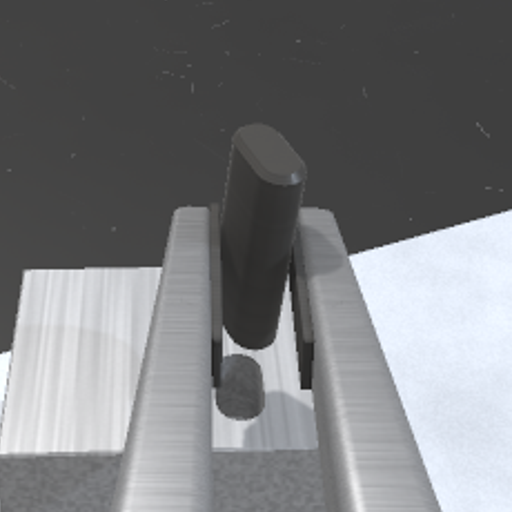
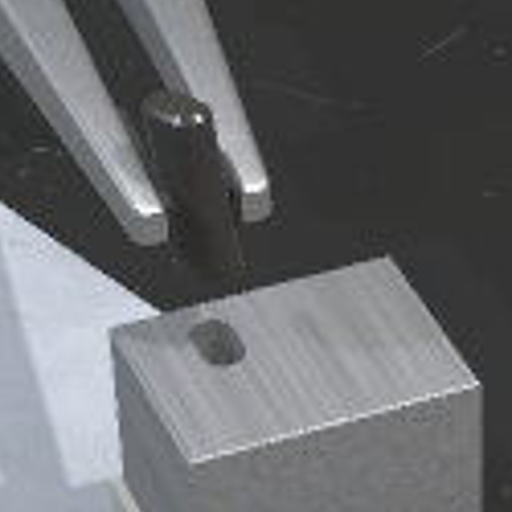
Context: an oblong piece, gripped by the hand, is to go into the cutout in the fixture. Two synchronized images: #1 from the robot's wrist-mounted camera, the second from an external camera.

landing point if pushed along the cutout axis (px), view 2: (215, 339)
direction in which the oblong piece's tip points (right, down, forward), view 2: [0.09, 0.78, 0.62]
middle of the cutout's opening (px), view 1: (239, 386)
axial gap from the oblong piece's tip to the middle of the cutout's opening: 16 mm
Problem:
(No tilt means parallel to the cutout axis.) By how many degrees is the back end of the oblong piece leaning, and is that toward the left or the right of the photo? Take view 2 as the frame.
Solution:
6.4°, toward the left.
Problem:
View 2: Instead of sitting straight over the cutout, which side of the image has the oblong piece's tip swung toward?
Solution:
Right
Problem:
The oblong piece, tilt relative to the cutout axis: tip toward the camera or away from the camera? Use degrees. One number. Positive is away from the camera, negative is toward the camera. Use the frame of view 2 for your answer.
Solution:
-3.1
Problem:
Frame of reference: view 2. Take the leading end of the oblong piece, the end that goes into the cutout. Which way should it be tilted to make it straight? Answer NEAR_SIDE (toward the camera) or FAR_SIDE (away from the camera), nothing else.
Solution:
FAR_SIDE
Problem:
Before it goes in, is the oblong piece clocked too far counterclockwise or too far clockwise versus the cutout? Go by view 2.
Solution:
counterclockwise
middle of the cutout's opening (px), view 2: (218, 342)
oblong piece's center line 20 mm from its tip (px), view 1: (256, 230)
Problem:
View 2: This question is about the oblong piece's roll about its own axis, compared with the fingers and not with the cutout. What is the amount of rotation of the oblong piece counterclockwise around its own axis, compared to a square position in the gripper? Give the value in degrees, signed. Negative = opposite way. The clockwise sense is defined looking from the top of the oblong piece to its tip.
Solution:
27.1
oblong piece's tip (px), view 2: (210, 272)
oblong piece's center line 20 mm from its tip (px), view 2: (192, 182)
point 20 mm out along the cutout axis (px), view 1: (241, 294)
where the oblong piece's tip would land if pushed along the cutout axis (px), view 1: (239, 391)
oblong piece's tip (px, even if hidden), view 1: (241, 320)
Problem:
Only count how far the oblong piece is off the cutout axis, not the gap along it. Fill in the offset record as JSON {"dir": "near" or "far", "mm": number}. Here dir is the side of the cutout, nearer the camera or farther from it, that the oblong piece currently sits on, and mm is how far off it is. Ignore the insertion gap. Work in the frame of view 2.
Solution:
{"dir": "far", "mm": 1}
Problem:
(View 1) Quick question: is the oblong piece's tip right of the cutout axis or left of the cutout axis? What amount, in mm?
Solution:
0 mm
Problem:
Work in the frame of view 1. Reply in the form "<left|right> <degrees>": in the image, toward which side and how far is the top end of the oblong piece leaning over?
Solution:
right 5.6
